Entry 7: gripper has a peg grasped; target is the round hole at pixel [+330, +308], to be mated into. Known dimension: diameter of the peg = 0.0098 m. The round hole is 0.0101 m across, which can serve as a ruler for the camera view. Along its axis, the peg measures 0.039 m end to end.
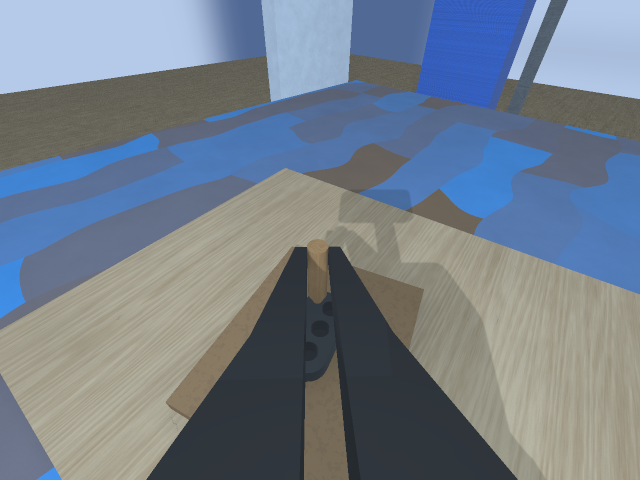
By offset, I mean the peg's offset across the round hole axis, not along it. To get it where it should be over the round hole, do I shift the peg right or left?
right
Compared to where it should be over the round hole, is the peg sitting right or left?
left
